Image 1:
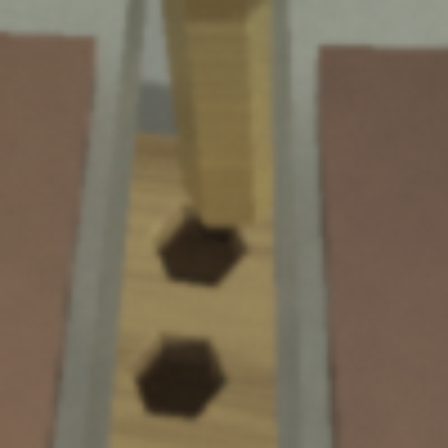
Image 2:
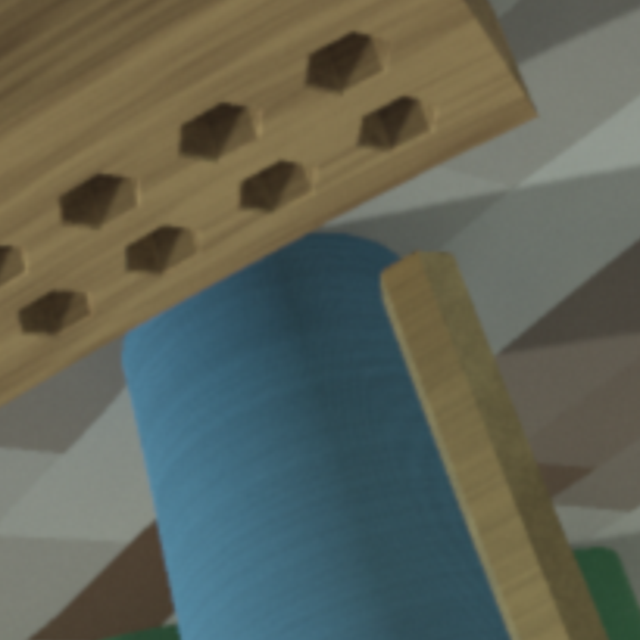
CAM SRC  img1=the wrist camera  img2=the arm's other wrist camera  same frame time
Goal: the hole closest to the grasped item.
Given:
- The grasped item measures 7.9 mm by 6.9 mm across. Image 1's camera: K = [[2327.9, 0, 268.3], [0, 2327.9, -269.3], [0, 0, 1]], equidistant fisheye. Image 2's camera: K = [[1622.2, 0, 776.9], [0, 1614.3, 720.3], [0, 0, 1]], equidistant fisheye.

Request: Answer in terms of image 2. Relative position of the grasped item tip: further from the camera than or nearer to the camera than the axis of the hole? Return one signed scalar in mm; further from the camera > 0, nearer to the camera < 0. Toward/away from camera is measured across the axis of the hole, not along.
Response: 0.3
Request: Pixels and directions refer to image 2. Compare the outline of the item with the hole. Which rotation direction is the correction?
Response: Clockwise
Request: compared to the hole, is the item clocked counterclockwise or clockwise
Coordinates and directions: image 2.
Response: counterclockwise
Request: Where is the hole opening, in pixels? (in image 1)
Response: [198, 243]
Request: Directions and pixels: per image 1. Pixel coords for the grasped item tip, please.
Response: [231, 188]
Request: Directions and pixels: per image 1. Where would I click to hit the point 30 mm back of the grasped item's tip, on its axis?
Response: [221, 39]
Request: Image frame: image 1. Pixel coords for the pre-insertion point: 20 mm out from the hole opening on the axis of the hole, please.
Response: [193, 163]
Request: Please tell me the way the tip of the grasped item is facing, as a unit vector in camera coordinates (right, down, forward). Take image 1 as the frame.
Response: [0.01, 0.52, 0.85]
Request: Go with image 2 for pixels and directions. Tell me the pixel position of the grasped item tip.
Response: [415, 270]
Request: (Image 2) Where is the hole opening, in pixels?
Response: [398, 125]
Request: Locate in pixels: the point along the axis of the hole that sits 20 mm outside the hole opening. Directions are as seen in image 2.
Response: [459, 291]
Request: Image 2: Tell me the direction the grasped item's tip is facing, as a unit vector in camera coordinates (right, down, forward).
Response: [-0.39, -0.90, 0.19]
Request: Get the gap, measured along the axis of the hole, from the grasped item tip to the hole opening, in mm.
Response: 16.1 mm
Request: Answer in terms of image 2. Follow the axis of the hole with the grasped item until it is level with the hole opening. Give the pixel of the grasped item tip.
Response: [368, 138]
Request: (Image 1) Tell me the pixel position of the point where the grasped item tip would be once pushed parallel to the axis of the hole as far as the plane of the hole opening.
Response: [233, 252]
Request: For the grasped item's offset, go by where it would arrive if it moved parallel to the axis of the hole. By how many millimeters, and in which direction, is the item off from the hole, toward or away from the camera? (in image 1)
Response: 0.9 mm toward the camera
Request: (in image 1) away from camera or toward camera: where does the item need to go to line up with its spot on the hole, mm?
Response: away from camera, 0.9 mm
